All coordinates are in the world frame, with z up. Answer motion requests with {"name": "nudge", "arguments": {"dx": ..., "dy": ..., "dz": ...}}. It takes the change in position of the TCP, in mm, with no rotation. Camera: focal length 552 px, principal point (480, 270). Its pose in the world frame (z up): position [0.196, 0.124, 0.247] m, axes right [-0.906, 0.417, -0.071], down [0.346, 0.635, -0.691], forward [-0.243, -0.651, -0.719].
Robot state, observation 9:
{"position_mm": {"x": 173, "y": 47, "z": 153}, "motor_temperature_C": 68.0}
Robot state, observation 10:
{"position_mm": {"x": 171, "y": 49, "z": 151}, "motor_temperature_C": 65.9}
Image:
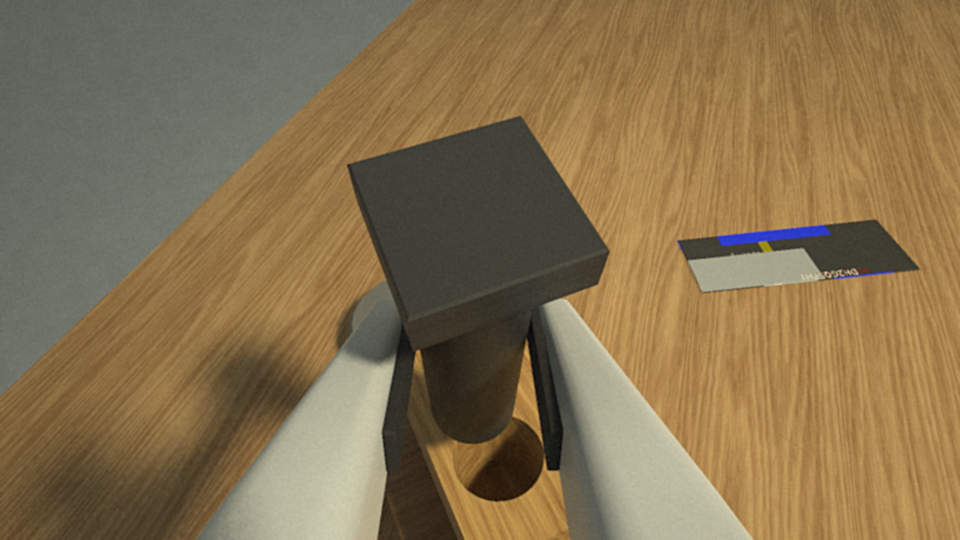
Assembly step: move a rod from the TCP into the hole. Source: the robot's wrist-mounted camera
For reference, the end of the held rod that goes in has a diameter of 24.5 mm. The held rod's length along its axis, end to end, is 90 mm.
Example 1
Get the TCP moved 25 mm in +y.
{"name": "nudge", "arguments": {"dx": 0, "dy": 25, "dz": 0}}

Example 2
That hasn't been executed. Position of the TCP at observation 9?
{"x": 173, "y": 47, "z": 153}

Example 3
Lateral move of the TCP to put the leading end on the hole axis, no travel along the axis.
{"name": "nudge", "arguments": {"dx": -4, "dy": 7, "dz": 0}}

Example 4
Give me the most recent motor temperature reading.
65.9 C
